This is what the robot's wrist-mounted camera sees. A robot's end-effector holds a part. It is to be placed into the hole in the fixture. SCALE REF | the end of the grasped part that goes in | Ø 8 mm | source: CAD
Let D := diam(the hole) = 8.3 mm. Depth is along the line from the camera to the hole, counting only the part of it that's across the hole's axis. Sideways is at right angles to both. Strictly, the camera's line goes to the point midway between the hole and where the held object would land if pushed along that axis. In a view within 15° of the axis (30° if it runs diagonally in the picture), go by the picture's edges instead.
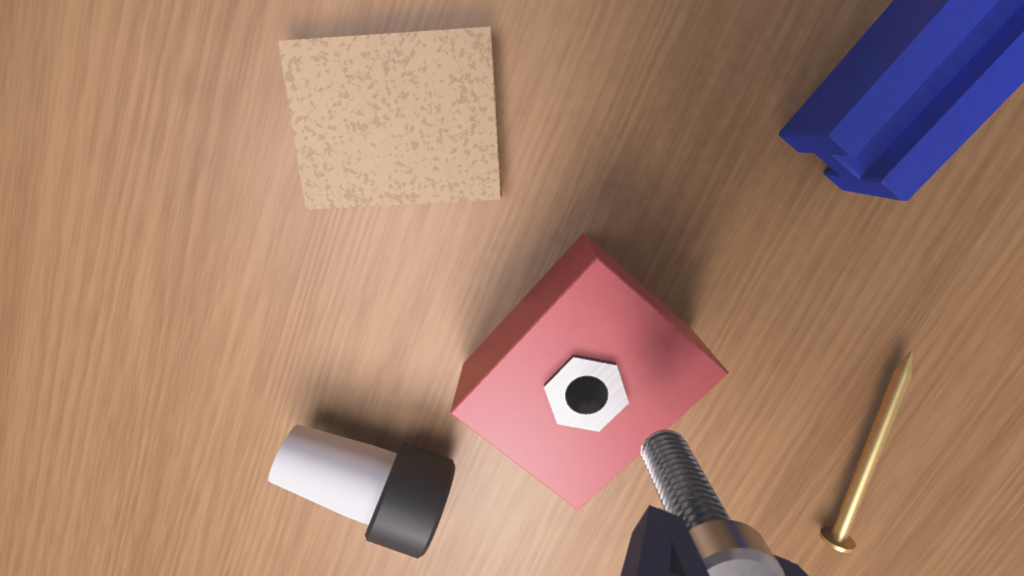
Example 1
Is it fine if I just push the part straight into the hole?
Not yet. Shift the part 10.0 mm to the left and 7.2 mm toward the viewer. Then push it straight in.
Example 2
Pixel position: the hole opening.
[586, 395]
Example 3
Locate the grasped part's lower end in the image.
[663, 448]
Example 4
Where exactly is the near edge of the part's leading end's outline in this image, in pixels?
[657, 430]
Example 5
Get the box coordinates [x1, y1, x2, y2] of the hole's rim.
[564, 375, 608, 414]
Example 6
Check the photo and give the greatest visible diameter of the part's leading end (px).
46 px
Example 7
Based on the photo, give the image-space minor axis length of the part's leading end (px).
38 px
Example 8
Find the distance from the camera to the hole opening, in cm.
10.3 cm
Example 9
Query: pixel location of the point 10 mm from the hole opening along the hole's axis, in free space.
[593, 423]
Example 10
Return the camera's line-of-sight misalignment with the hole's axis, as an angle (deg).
29°
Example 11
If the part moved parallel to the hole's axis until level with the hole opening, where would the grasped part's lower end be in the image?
[647, 412]
